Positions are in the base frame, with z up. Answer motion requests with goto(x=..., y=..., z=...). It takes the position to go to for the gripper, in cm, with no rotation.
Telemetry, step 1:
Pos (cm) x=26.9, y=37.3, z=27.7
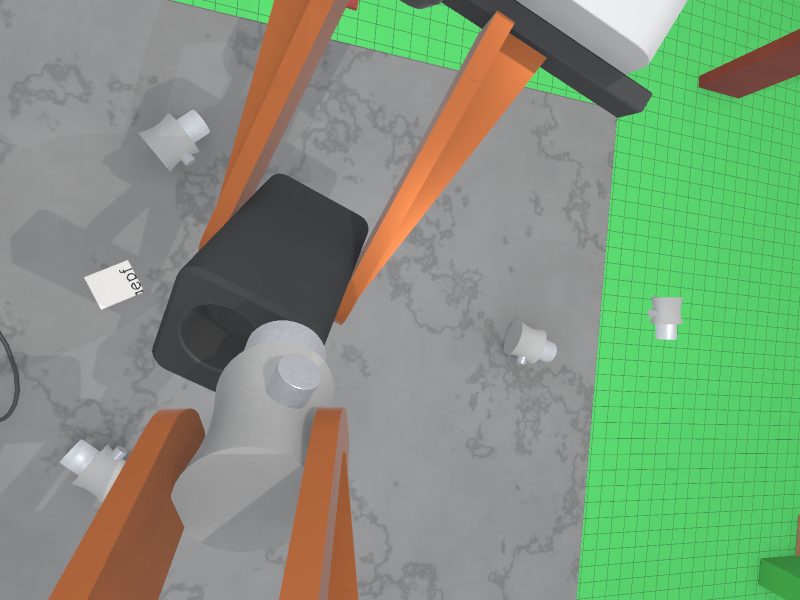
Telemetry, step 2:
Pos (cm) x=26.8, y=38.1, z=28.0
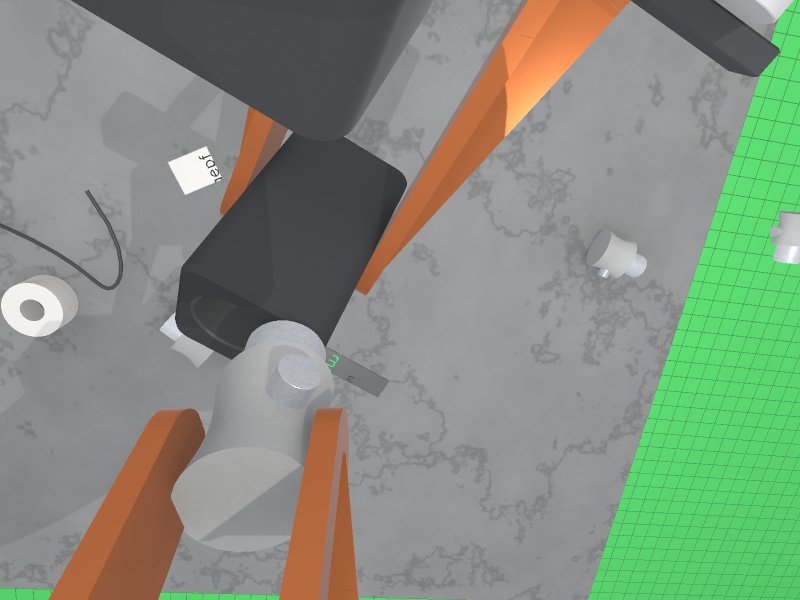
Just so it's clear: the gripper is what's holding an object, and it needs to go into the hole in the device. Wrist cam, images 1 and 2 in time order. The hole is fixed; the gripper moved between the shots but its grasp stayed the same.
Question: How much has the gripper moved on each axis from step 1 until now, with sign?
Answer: x=-0.1, y=0.8, z=0.3
